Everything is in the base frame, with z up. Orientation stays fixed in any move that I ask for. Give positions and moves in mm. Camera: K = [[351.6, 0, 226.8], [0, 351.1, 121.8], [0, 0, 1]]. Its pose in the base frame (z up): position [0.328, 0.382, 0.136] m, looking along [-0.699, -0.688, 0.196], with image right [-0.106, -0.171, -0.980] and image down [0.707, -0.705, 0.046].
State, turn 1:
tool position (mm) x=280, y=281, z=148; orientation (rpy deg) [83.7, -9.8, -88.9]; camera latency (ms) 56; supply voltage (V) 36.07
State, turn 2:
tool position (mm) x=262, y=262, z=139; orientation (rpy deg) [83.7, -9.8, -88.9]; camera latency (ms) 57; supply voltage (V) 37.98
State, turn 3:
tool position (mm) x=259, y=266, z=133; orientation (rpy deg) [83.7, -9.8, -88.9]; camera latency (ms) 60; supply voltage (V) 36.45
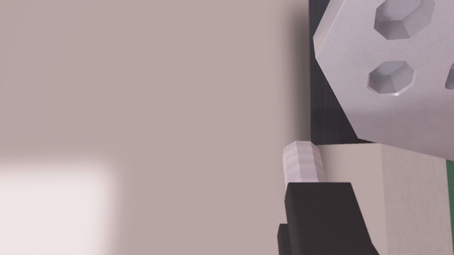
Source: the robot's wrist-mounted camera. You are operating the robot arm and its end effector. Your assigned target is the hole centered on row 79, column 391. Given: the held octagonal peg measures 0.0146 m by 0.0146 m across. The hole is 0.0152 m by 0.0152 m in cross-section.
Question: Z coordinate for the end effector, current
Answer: 133

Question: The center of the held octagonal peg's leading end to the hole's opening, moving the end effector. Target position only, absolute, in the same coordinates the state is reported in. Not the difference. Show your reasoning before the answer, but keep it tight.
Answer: Now at x=259, y=266, z=133
Move by x=-12, y=28, z=-35
x: 259 - 12 = 247
y: 266 + 28 = 294
z: 133 - 35 = 98
Answer: x=247, y=294, z=98

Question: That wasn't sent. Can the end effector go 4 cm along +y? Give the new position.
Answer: x=259, y=306, z=133

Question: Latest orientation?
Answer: [83.7, -9.8, -88.9]
